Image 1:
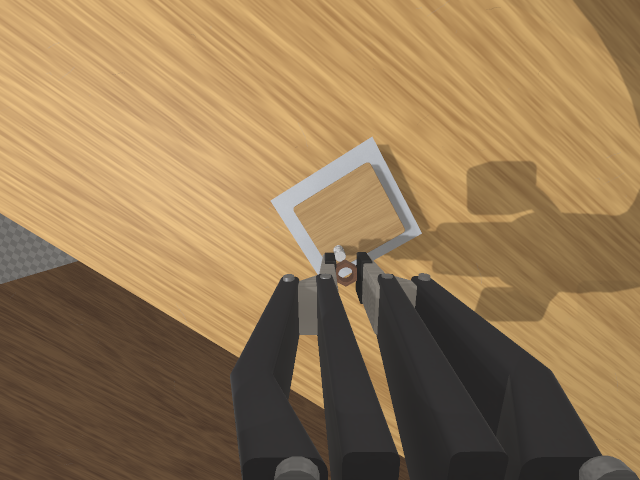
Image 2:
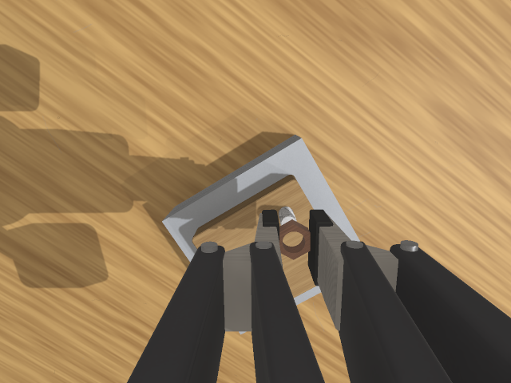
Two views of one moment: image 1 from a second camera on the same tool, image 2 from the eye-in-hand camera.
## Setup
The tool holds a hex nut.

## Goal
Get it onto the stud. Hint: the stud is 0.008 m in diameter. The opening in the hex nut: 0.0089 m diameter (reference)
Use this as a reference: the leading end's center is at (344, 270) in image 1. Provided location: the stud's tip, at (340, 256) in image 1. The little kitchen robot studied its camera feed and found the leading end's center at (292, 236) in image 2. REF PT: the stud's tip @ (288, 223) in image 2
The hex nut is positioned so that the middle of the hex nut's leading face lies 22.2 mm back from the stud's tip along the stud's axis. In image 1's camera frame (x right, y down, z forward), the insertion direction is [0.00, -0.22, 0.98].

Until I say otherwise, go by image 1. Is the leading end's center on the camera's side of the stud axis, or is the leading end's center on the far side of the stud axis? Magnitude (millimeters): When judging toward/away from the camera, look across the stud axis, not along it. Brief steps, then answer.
Image 1: leading end at (344, 270), stud at (340, 256)
Image 2: leading end at (292, 236), stud at (288, 223)
Let g be the gap along the axis, d the offset away from image 1's camera, and s the offset to the right in image 1
s ≈ 0.2 mm
In image 1 it looks 8.9 mm out along the axis: 0.3 g + 0.95 d = 8.9
In image 2 it looks 5.2 mm out along the axis: 0.33 g - 0.94 d + 0.01 s = 5.2
Solving: g = 22.3 mm, d = 2.3 mm
Answer: Far side, 2.3 mm
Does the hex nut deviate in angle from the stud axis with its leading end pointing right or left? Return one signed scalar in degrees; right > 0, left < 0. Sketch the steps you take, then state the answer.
Leading end at (344, 270)
10 mm back along its center line: (346, 277)
If it were straight, that would be at (346, 277)
The difference has a component of 0.0 px left
At about 1.78 px/mm, that's 0.0 / 1.78 = 0.0 mm
Its back end leans asin(0.0 / 10) = 0° that way
Answer: 0
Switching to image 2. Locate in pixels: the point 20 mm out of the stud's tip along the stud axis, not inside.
(293, 239)
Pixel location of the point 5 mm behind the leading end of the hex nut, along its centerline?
(293, 240)
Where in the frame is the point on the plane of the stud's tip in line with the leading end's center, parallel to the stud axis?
(287, 219)
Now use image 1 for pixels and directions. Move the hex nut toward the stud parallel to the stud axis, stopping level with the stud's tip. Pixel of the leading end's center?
(341, 259)
